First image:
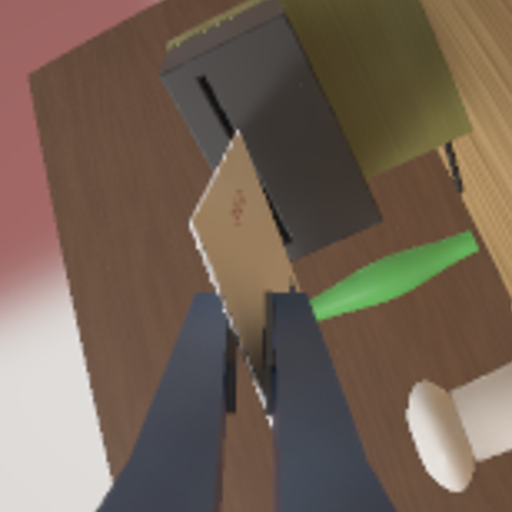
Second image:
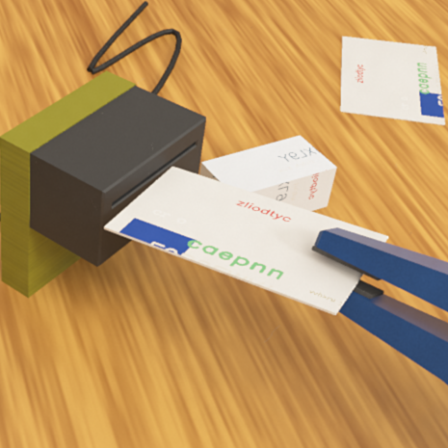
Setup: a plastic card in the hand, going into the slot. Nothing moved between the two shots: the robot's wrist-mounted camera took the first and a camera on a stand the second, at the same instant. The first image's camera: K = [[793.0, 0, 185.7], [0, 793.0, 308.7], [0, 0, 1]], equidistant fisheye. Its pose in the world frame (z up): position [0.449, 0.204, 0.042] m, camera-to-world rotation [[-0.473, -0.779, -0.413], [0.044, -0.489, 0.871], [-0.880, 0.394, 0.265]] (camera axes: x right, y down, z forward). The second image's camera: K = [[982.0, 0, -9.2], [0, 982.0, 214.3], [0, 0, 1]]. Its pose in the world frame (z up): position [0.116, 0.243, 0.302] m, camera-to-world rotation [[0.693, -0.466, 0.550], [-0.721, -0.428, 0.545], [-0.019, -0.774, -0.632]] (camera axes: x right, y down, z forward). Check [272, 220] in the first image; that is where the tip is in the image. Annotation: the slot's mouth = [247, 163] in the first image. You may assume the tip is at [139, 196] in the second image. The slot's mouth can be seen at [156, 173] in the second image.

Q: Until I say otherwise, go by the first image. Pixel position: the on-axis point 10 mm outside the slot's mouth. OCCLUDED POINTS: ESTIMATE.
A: [248, 175]
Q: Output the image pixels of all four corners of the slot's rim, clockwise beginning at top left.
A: [198, 80], [205, 76], [292, 241], [285, 243]
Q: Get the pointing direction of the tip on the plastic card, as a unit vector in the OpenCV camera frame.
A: [0.16, -0.39, 0.91]
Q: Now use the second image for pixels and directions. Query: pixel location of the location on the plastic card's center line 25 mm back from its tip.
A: [199, 216]
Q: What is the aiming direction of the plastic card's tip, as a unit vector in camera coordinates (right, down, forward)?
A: [-0.81, -0.32, 0.49]
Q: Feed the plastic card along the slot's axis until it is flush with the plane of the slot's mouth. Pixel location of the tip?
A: [130, 191]
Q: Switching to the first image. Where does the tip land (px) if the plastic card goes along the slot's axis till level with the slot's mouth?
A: [271, 214]
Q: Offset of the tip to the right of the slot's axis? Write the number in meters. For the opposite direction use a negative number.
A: +0.0051
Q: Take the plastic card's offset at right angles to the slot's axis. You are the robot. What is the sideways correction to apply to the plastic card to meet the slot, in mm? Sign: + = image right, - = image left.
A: -5.1 mm
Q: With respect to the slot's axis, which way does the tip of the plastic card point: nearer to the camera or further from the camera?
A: Further
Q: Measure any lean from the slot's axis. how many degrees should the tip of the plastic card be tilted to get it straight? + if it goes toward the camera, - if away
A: +6.7°
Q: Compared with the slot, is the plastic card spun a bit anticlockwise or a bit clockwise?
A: clockwise
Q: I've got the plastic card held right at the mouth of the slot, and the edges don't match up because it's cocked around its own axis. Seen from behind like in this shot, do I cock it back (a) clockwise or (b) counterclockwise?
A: b
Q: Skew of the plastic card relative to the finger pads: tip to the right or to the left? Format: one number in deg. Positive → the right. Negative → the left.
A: +4.4
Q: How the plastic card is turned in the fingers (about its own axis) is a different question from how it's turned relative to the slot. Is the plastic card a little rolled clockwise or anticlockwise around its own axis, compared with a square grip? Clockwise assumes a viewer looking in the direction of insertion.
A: Anticlockwise
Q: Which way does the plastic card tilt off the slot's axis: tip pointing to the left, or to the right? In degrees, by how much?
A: 5.5° right
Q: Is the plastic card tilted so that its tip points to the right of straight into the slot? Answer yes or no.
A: yes
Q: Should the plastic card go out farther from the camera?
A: No
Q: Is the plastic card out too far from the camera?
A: Yes
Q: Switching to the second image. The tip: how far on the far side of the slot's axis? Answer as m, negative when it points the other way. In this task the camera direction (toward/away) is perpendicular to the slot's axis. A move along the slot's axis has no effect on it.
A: -0.0130
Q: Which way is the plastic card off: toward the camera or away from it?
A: Toward the camera, 13.0 mm.
